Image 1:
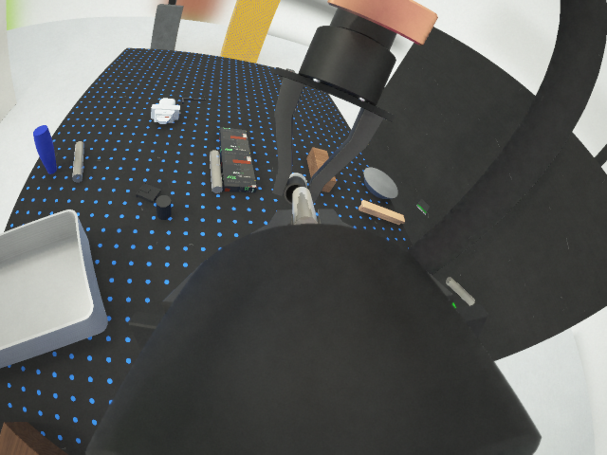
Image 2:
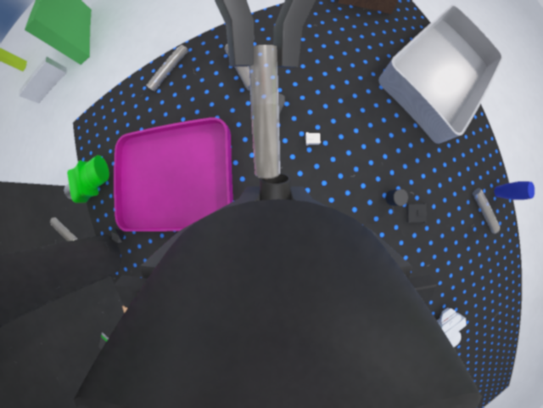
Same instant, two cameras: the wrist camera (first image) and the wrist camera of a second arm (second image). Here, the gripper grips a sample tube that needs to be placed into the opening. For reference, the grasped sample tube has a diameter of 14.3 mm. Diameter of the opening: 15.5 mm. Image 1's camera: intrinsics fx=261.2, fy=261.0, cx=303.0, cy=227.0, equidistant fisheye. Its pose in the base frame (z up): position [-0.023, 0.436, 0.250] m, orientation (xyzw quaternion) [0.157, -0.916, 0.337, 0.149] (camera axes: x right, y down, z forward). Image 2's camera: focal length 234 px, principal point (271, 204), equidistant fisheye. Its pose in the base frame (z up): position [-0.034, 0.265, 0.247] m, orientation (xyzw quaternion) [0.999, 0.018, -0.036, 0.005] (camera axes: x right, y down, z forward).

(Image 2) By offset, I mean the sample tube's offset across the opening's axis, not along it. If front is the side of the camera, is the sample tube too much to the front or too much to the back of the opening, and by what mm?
Too much to the front, 1.6 mm.
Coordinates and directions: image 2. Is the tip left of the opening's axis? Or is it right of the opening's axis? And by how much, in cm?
left, 0.46 cm
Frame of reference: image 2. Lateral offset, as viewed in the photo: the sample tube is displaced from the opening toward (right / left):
Left
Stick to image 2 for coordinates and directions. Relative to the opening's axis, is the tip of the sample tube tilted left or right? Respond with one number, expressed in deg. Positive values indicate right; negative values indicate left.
2
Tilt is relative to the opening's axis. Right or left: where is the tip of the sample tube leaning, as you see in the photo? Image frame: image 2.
right
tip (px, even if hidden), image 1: (301, 195)
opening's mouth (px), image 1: (295, 194)
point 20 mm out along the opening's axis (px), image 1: (295, 200)
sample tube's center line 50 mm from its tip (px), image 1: (304, 216)
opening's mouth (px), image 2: (275, 178)
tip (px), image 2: (267, 174)
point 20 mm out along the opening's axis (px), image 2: (275, 145)
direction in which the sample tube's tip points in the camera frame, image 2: [0.03, 0.88, 0.48]
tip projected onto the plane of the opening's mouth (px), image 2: (267, 179)
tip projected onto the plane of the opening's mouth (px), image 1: (301, 194)
